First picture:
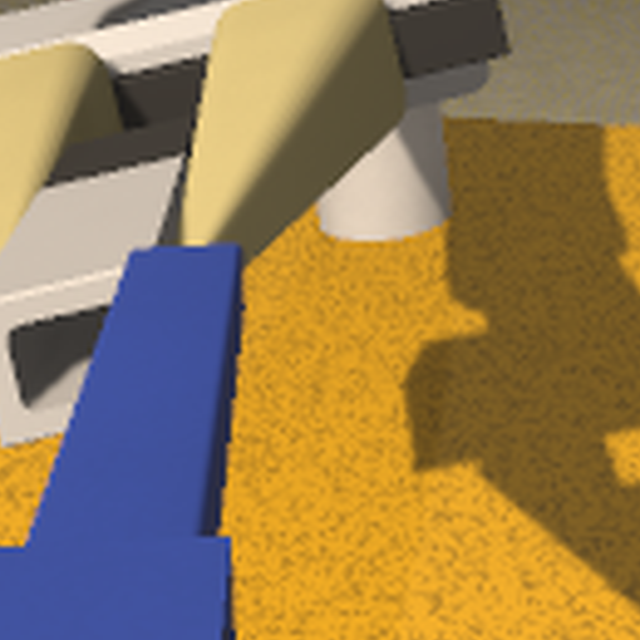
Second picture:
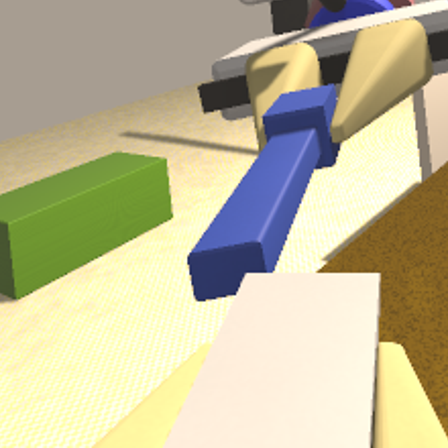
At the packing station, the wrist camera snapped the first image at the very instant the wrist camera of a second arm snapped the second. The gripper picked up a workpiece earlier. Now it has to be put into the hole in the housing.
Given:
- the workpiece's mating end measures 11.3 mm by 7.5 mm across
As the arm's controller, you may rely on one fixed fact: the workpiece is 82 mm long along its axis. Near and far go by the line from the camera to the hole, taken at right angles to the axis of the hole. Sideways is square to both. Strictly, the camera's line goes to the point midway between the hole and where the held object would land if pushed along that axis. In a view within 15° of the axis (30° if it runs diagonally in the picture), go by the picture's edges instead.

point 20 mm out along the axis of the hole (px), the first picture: x=35, y=458

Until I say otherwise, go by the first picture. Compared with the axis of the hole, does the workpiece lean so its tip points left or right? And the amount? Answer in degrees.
0 degrees
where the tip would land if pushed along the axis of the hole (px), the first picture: x=189, y=271
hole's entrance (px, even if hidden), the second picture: x=313, y=323

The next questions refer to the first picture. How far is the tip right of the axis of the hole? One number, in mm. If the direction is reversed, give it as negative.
8.4

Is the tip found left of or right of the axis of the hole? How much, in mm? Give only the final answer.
8.4 mm right
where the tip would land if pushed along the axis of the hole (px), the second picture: x=221, y=283
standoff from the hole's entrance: 2.7 mm

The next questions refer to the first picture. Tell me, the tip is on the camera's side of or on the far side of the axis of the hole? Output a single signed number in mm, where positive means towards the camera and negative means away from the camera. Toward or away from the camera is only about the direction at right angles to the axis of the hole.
11.8

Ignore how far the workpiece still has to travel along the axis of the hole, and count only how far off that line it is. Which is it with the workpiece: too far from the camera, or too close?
Too close to the camera, 11.8 mm.
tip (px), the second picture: x=226, y=273
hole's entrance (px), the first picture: x=75, y=356
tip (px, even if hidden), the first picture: x=187, y=281
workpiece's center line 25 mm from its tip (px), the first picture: x=159, y=401

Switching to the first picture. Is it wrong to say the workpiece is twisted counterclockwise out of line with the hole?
Yes

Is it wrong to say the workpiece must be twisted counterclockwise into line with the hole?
No
